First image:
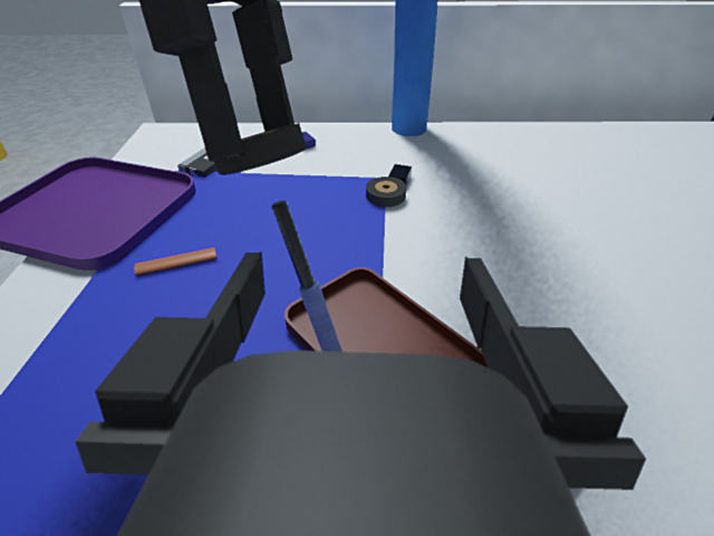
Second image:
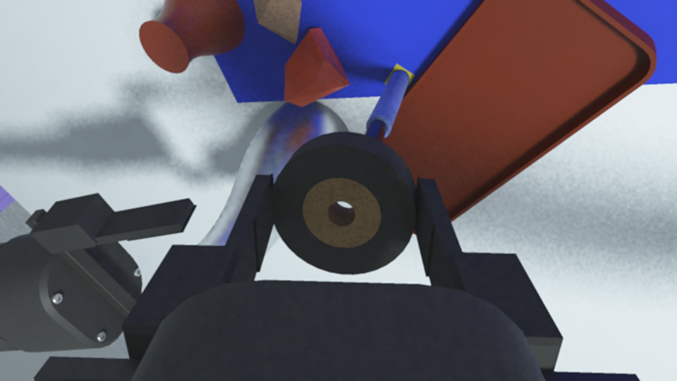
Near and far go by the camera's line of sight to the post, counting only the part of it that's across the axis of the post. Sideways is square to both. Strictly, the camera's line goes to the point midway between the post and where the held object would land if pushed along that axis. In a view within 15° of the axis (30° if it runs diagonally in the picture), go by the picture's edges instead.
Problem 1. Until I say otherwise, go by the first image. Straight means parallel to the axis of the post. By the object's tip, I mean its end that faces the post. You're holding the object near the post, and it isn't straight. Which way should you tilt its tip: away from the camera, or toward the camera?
away
